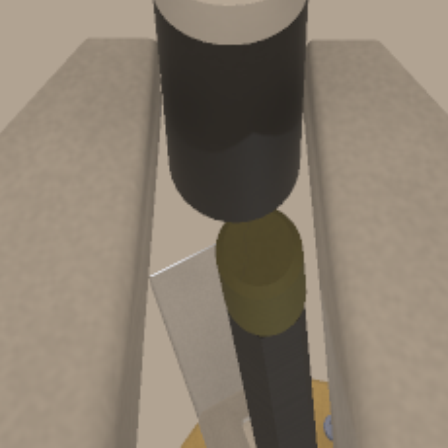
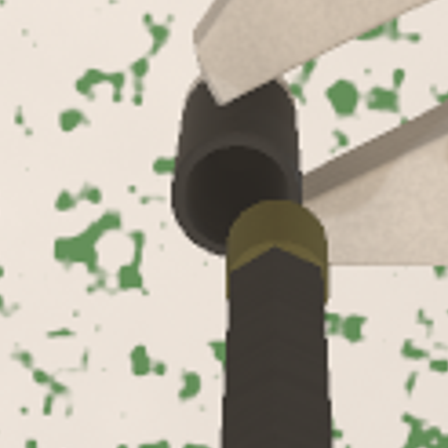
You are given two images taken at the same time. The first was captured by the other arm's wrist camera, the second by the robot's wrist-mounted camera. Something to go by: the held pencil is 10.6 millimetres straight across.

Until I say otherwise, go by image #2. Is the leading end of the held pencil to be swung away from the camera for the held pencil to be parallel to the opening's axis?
yes

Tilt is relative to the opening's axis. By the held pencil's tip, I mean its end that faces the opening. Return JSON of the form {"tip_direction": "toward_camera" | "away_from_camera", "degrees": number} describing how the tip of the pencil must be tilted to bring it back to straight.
{"tip_direction": "away_from_camera", "degrees": 5.0}
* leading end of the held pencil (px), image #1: (258, 246)
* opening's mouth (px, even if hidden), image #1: (234, 157)
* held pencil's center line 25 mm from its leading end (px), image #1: (271, 333)
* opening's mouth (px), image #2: (236, 197)
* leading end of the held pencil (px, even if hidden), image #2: (277, 241)
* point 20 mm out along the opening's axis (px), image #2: (234, 260)
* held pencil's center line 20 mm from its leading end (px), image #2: (277, 331)
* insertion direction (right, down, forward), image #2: [0.05, -0.43, 0.90]
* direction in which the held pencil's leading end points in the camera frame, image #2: [0.06, -0.50, 0.86]
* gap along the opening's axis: 12 mm
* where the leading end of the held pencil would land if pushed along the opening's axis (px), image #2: (275, 203)
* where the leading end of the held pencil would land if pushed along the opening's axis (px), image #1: (258, 189)
